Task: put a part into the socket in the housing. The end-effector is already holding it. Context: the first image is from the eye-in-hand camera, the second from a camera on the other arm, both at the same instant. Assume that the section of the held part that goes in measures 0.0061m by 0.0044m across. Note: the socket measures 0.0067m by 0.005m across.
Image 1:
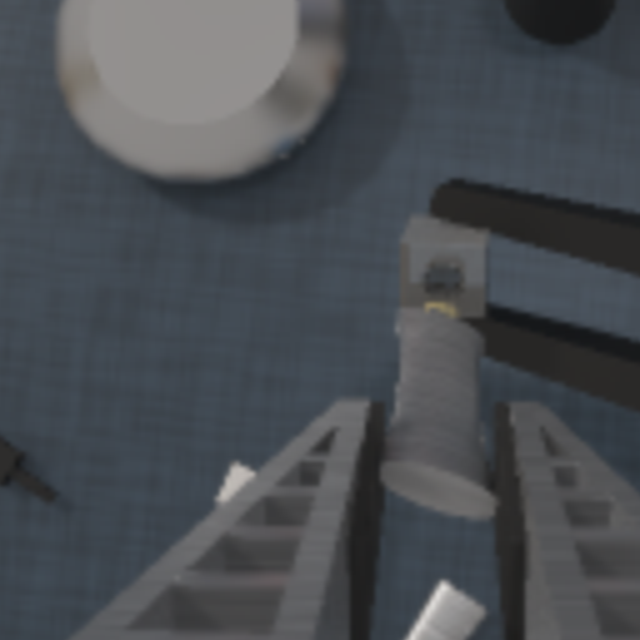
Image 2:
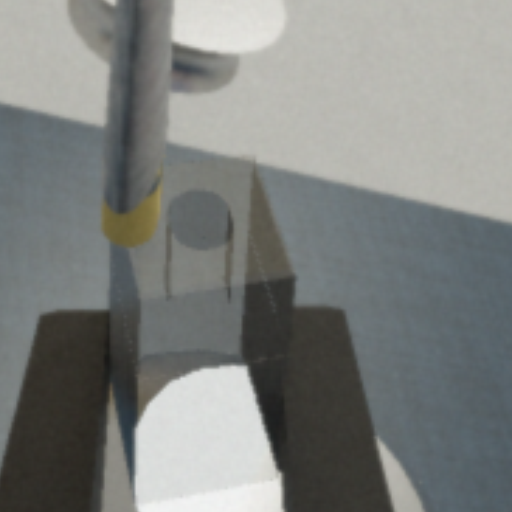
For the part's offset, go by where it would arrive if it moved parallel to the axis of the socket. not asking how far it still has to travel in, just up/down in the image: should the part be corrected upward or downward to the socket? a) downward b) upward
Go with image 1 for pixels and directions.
b
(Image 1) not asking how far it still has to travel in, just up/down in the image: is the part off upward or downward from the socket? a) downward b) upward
a
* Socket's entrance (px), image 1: (443, 281)
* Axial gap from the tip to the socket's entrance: 0.7 mm
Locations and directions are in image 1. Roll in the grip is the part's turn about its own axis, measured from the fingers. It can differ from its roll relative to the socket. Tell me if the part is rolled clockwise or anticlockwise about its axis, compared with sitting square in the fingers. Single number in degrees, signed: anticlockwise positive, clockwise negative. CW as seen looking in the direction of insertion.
-19
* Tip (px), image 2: (130, 219)
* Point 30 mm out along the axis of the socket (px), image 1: (433, 329)
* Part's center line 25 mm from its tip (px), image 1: (439, 355)
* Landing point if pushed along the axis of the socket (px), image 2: (130, 225)
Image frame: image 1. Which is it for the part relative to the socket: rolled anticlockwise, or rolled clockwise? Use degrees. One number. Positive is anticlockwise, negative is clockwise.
-19
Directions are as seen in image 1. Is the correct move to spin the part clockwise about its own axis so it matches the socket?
No
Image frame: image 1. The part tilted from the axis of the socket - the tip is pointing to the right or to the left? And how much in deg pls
Left, 3°
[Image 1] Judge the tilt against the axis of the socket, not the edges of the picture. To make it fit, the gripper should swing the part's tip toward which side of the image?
Right
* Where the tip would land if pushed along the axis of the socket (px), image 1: (440, 314)
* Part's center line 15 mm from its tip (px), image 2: (139, 75)
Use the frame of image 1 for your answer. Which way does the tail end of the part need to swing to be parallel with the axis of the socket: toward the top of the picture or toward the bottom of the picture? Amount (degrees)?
Down, 1°
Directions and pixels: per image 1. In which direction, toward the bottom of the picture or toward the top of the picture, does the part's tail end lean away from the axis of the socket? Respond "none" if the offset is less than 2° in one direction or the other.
none
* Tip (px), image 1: (440, 315)
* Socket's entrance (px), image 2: (200, 219)
